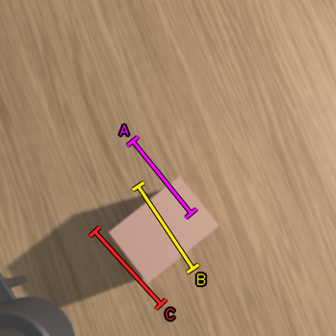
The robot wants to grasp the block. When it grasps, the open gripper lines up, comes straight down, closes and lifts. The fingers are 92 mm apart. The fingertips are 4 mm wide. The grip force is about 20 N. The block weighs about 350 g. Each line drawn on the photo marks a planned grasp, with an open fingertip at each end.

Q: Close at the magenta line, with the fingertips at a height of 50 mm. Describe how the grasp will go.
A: A finger hits the block on the way in.
